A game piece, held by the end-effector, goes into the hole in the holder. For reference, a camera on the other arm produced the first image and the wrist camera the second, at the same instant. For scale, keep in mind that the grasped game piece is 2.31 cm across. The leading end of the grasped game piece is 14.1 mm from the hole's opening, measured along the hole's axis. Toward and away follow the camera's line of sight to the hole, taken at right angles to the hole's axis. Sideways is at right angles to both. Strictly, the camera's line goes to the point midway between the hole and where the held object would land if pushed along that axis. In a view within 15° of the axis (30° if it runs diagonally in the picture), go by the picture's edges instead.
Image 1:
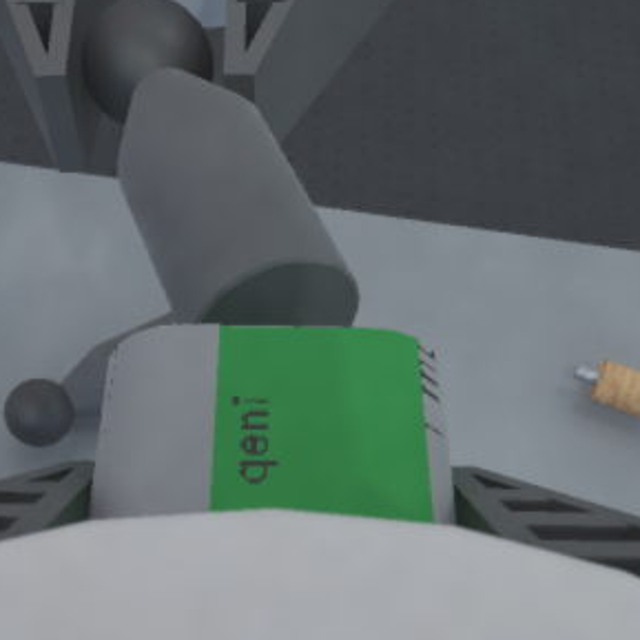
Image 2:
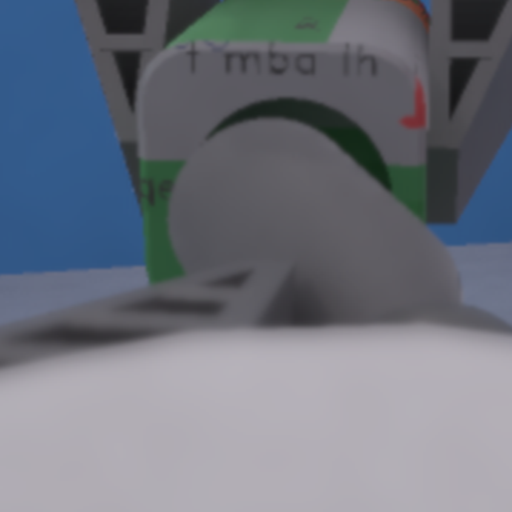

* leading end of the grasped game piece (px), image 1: [277, 327]
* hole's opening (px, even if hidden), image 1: [264, 428]
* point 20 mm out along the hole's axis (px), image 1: [267, 305]
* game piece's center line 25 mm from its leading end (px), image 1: [215, 202]
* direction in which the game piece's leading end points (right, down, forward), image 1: [0.35, 0.77, -0.54]
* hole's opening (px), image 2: [290, 197]
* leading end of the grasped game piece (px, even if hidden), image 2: [265, 212]
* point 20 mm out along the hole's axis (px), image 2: [270, 247]
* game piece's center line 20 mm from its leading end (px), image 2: [309, 268]
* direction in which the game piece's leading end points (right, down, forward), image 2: [-0.34, -0.32, 0.88]
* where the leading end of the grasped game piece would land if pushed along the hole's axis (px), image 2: [279, 180]
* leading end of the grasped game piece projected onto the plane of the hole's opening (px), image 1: [276, 417]

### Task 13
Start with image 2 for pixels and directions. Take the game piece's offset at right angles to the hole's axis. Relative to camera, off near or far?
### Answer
Near

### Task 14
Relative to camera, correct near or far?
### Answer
Far

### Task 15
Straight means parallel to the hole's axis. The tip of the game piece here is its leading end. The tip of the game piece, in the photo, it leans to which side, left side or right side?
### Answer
left

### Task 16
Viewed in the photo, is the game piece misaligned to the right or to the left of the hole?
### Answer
Left

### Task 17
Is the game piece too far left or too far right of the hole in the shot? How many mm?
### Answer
Left, 2.2 mm

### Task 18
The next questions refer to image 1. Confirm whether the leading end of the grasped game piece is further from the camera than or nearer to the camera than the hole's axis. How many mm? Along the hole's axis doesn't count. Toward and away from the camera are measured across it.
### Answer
2.3 mm nearer

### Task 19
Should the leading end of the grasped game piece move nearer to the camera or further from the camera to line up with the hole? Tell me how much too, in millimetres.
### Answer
2.3 mm further
